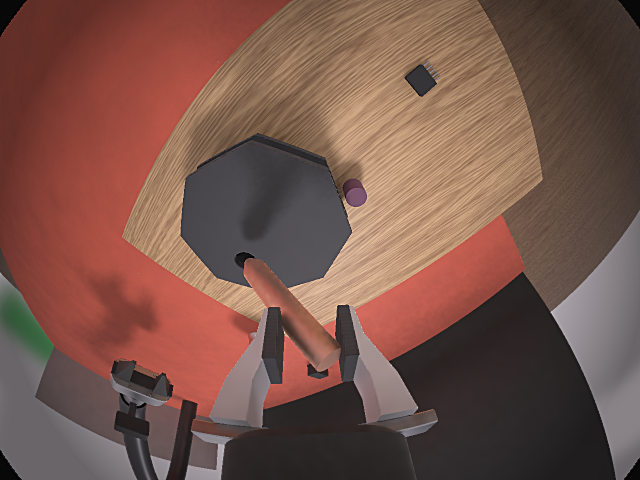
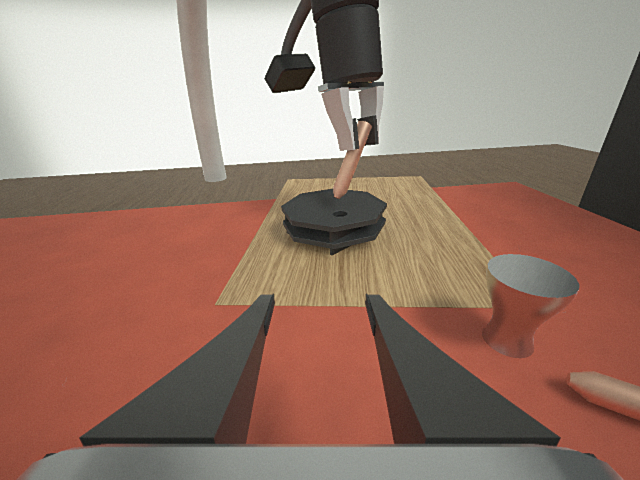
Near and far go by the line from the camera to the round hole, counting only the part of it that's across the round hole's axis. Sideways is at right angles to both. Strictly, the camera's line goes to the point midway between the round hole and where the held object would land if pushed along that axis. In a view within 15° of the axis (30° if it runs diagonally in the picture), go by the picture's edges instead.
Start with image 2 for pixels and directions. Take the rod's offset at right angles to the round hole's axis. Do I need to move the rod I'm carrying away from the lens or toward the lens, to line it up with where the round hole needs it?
I need to move it toward the lens.
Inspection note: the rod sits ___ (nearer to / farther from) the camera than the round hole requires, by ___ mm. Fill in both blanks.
Farther from, 13.5 mm
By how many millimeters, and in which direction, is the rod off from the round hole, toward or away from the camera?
13.5 mm away from the camera
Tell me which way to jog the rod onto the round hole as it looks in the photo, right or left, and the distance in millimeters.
Right, 3.3 millimeters
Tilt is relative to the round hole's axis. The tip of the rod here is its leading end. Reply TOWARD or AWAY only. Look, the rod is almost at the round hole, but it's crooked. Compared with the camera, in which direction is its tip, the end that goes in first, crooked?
TOWARD
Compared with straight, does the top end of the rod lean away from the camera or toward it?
away
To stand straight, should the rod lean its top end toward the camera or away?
toward
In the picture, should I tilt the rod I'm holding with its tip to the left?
No
